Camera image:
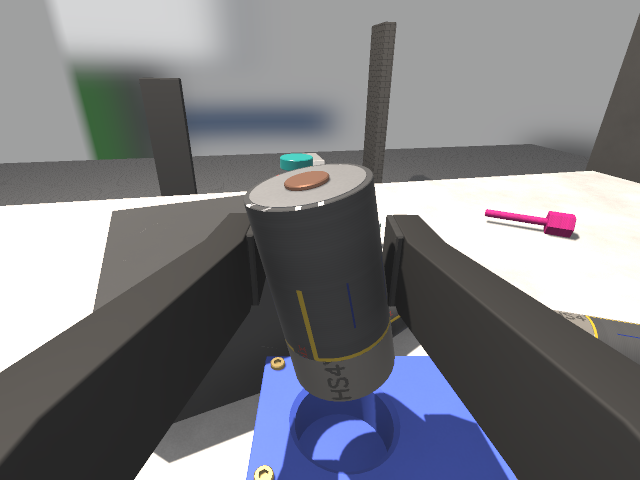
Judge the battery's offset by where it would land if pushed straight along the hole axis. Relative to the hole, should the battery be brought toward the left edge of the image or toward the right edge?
It should be brought toward the right edge.

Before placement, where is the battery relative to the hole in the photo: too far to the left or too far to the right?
It's too far to the left.

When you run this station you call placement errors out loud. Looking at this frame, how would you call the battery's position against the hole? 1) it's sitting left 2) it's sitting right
1

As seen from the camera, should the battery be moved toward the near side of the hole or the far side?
near

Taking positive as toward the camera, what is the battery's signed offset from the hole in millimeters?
-0.8 mm

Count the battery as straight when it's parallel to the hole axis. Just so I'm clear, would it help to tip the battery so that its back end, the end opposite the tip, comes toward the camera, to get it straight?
No

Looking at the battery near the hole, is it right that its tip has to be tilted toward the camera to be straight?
Yes

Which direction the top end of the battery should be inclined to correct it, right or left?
It should be inclined to the right.

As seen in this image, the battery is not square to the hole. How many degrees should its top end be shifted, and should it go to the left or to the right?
11 degrees, to the right

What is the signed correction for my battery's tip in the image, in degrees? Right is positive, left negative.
-11°
